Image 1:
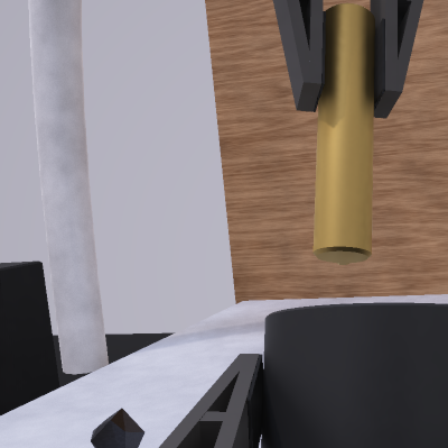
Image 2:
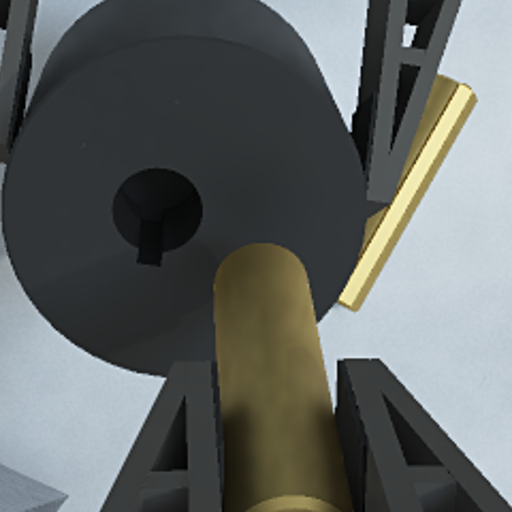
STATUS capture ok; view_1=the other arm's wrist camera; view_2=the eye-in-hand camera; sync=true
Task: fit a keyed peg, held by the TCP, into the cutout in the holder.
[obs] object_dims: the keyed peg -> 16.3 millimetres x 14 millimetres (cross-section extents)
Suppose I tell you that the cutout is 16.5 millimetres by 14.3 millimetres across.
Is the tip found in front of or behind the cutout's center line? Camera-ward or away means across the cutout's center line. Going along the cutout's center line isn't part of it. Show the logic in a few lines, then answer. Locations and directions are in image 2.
Image 2: tip at [260, 283], cutout at [157, 210]
Image 1: tip at [342, 257], cutout at [412, 318]
Let g be the gap along the axis, d the offset away from image 2's camera, and s the offset to the right in image 2
s ≈ 14.9 mm
In image 2 it looks 10.4 mm out along the axis: 0.35 g + 0.93 d - 0.1 s = 10.4
In image 1 it looks 14.6 mm out along the axis: 0.99 g - 0.1 d + 0.04 s = 14.6
Solving: g = 14.9 mm, d = 7.2 mm
So: Behind
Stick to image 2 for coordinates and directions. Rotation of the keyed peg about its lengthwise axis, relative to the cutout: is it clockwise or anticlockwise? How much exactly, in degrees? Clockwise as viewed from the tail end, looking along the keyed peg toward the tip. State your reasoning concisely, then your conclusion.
Across its tip, its midline runs from [220, 276] to [300, 290]
Matched to the cutout, that would run from [220, 277] to [300, 289]
So it's rolled about 1° clockwise
So: Clockwise, 1°
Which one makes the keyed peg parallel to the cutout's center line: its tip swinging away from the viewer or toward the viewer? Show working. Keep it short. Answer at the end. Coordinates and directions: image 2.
If it were straight, the keyed peg would be seen about 24° from end-on
It's seen about 26° from end-on
Its tail end leans 26 - 24 = 2° away from the viewer, so its tip points toward the viewer
So: Away
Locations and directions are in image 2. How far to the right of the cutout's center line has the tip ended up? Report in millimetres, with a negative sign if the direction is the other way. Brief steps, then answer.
Tip at [260, 283], cutout at [157, 210]
Gap along the axis ≈ 14.8 mm
Pushed straight in, it lands at [254, 245]
Its miss has a component of 93.8 px to the right
Scale that way ≈ 6.3 px/mm
Offset = 93.8 / 6.3 = 14.9 mm
So: 14.9
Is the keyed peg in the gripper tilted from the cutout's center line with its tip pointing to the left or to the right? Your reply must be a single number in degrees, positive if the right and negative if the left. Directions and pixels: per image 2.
1
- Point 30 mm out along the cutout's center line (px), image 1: [411, 192]
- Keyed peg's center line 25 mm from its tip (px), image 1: [344, 158]
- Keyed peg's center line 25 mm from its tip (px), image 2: [270, 367]
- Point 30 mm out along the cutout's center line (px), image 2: [155, 288]
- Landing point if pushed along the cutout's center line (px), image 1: [341, 319]
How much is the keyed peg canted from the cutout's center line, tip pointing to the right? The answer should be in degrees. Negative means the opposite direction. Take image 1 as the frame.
-1
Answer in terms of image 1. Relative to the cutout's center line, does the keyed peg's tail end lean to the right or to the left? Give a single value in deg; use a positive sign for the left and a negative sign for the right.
-1
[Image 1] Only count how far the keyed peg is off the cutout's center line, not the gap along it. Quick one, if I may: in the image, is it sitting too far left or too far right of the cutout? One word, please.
left
